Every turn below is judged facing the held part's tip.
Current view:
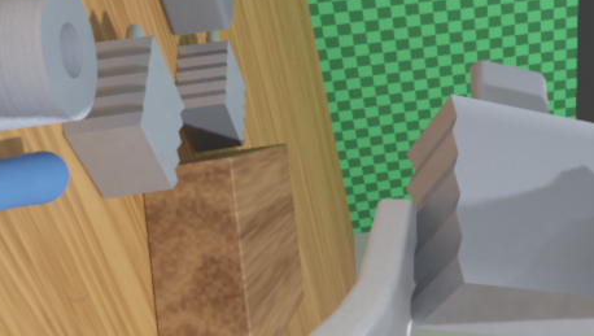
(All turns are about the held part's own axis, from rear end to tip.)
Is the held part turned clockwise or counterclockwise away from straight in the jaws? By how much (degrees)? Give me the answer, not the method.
counterclockwise, 27 degrees
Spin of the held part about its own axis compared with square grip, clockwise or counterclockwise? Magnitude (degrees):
counterclockwise, 27 degrees
